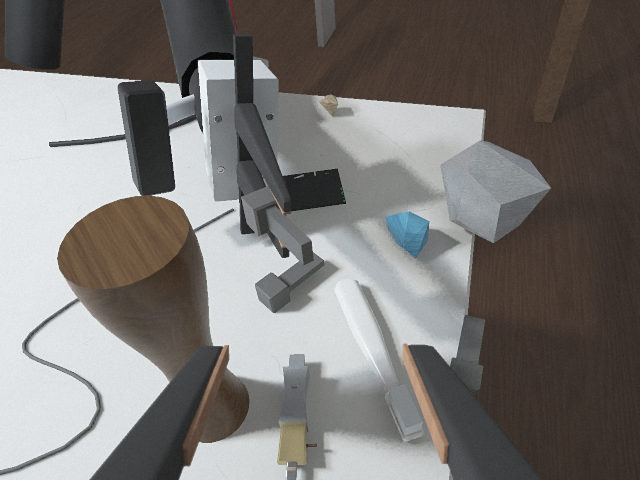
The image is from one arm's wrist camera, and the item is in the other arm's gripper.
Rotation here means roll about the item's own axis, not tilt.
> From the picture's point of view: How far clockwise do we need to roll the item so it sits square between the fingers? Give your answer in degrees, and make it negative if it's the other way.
+10

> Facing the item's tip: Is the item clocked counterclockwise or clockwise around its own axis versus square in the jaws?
Counterclockwise

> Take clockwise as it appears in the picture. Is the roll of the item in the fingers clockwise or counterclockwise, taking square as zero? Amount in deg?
10° counterclockwise

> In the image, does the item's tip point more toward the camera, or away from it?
Toward

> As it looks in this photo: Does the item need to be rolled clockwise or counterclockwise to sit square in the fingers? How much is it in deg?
10° clockwise
